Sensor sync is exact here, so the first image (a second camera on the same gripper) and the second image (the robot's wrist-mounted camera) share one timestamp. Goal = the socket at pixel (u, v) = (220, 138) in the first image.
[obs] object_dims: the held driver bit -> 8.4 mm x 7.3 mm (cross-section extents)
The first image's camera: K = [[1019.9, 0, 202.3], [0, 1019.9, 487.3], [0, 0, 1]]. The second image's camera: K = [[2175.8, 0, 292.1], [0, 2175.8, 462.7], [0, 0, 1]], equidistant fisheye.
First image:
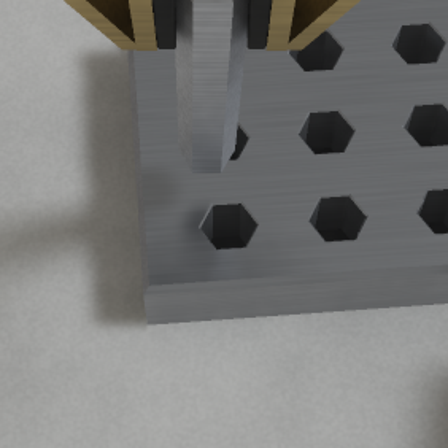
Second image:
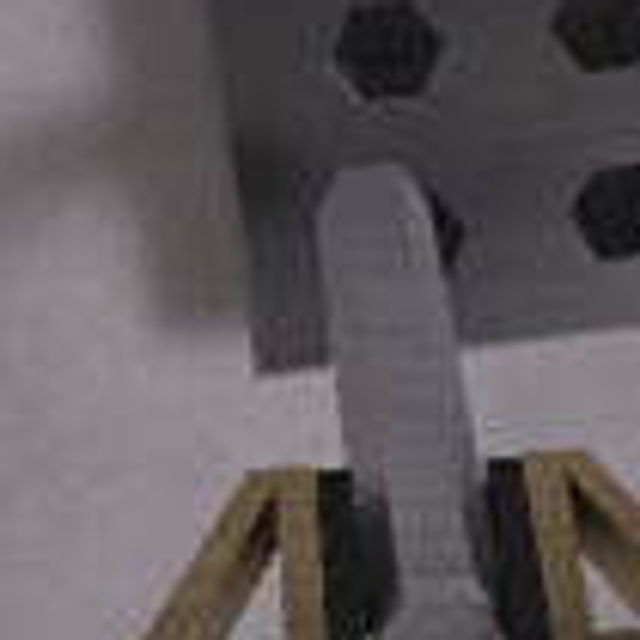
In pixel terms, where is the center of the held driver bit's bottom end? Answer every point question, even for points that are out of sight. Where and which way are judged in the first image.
(206, 150)

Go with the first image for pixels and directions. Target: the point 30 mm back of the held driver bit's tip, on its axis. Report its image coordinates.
(210, 49)

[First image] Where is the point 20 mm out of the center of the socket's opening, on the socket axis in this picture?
(222, 51)

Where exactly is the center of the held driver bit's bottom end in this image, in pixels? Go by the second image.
(371, 204)

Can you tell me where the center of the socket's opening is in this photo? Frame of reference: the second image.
(387, 52)

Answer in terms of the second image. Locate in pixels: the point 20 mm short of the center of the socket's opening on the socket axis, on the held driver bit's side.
(405, 127)

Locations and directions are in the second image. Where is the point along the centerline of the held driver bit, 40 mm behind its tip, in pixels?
(426, 554)

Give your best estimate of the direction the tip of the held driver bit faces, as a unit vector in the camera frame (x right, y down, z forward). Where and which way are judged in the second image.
[-0.05, -0.62, 0.79]

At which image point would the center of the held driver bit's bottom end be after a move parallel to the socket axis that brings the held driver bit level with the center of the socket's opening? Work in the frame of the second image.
(364, 165)

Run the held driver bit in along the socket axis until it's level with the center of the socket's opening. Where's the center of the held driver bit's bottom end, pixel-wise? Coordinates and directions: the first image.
(206, 187)

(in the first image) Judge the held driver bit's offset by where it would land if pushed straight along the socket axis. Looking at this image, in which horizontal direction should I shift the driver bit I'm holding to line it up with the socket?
To the right.

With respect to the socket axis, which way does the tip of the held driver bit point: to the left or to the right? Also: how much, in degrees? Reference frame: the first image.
left, 1°

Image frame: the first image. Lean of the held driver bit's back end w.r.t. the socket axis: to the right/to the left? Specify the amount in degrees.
right, 1°

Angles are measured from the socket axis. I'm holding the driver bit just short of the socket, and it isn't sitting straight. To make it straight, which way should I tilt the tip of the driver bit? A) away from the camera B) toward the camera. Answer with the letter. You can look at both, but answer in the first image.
B

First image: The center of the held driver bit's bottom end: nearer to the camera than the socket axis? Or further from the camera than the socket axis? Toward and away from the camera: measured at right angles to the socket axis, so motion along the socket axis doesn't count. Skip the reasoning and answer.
nearer

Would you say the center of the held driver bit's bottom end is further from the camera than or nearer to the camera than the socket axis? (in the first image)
nearer

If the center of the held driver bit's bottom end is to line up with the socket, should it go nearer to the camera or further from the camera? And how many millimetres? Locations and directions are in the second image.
nearer, 8.6 mm

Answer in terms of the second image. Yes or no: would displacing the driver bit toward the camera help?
Yes
